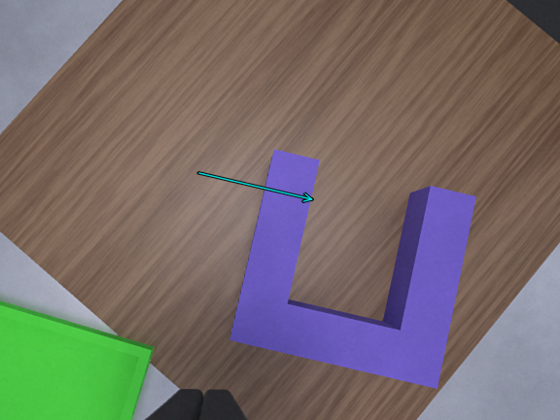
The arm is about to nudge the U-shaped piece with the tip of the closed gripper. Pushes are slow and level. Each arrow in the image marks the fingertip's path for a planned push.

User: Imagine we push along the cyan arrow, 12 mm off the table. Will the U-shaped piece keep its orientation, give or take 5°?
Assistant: No
